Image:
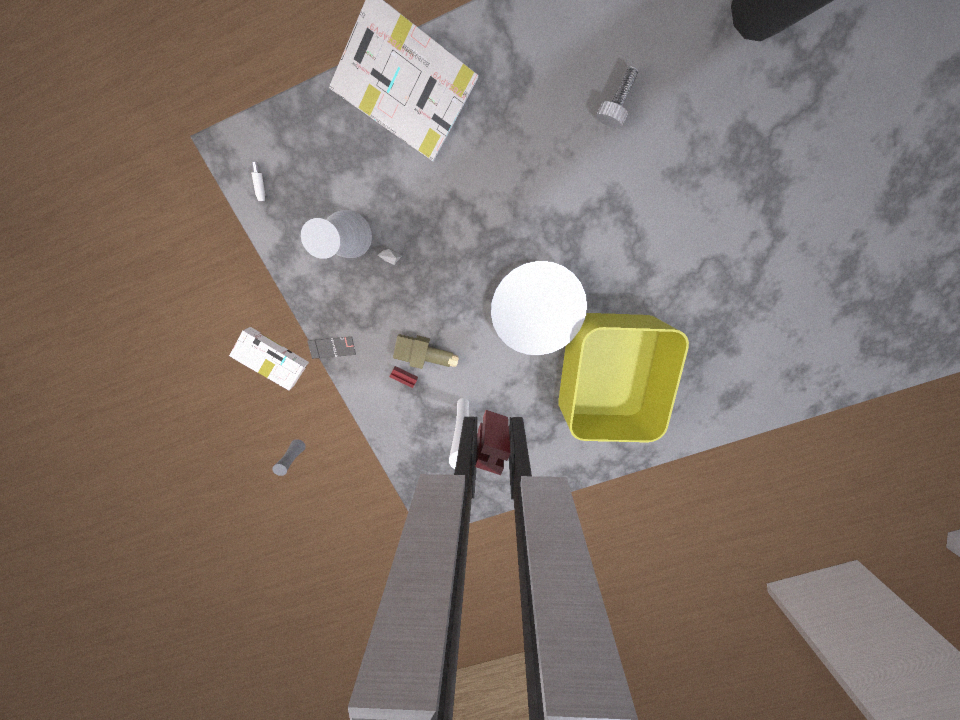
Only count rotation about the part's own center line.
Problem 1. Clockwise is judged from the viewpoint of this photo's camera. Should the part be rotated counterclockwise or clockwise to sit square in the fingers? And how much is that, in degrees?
Counterclockwise, 20 degrees
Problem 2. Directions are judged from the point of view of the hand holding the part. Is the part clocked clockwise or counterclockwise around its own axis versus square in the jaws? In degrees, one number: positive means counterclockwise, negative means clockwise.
-20
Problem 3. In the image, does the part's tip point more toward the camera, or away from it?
Away
